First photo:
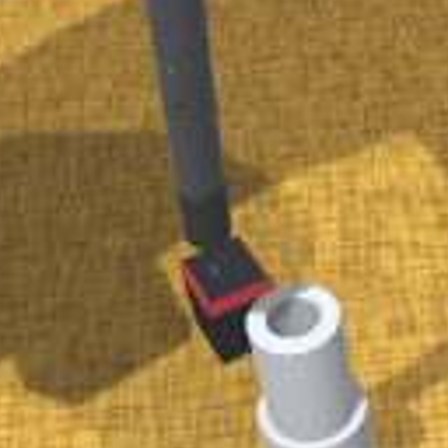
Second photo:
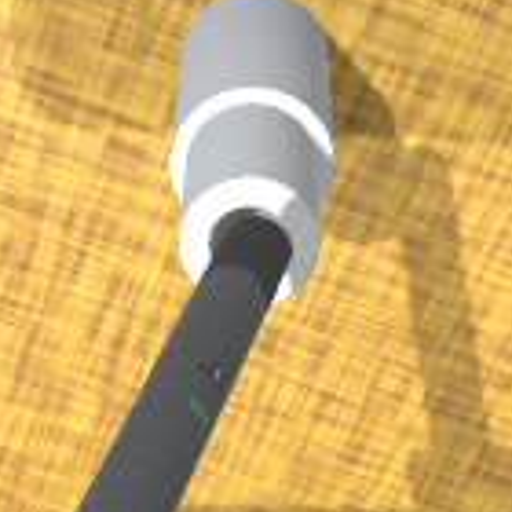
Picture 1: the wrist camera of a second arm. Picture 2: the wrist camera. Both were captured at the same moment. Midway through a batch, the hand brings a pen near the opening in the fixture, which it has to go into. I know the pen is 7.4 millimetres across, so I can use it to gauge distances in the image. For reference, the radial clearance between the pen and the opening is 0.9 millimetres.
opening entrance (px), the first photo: (293, 316)
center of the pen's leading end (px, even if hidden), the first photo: (208, 235)
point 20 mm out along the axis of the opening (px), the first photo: (275, 229)
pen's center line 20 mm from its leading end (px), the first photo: (195, 149)
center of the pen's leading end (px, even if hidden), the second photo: (258, 245)
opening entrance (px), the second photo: (249, 245)
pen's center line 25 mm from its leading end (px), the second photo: (203, 356)
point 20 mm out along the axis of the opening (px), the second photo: (247, 322)
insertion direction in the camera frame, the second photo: [0.08, -0.50, 0.86]
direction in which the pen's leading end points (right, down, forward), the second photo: [0.28, -0.50, 0.82]
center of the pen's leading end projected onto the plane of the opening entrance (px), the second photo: (260, 160)
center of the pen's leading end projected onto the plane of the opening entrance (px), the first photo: (234, 336)
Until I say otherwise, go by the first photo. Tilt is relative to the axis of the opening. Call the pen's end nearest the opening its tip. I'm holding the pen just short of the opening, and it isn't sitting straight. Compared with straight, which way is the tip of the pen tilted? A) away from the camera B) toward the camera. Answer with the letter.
A
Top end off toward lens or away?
toward
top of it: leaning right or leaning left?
right
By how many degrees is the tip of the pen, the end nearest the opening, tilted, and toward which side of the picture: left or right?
3° to the left
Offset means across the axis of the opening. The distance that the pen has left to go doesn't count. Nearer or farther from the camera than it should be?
nearer
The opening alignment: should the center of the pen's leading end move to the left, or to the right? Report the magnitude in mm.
10 mm right
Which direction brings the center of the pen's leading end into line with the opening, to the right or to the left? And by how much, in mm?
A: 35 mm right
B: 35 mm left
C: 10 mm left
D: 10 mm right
D
